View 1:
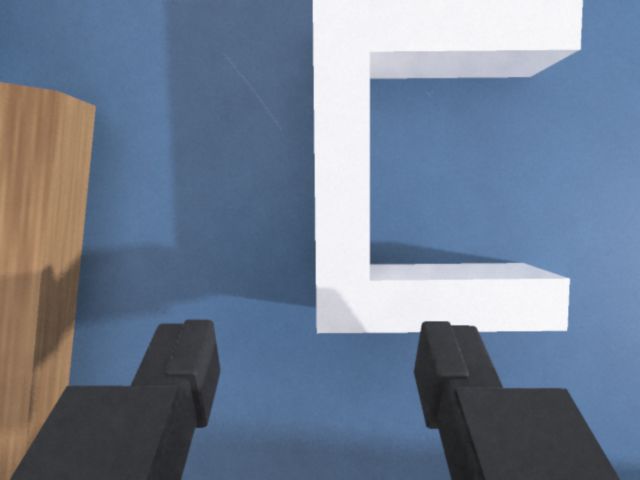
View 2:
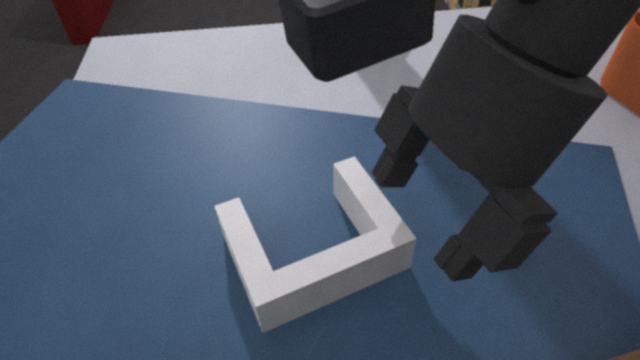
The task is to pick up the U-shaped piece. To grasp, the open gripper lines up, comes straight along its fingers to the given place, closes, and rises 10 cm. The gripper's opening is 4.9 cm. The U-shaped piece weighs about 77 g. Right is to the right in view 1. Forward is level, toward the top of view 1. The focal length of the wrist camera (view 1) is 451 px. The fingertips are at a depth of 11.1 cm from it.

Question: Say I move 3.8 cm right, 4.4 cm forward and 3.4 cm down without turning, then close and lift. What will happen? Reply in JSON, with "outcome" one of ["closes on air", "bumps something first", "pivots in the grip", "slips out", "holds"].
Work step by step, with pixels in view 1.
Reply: Open fingertips: [359, 172] and [516, 173]
Their height above the table: 1.1 cm
Way in: a finger hits the U-shaped piece at [360, 234].
Answer: {"outcome": "bumps something first"}

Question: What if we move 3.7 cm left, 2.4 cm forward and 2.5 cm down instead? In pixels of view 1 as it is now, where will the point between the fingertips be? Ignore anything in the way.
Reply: [192, 238]

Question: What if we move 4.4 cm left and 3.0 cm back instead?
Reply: [144, 461]

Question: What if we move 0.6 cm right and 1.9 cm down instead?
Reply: [339, 324]

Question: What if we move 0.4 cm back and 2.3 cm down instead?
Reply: [317, 334]

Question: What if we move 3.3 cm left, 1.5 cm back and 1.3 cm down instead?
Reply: [196, 385]

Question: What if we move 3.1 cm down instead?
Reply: [317, 313]
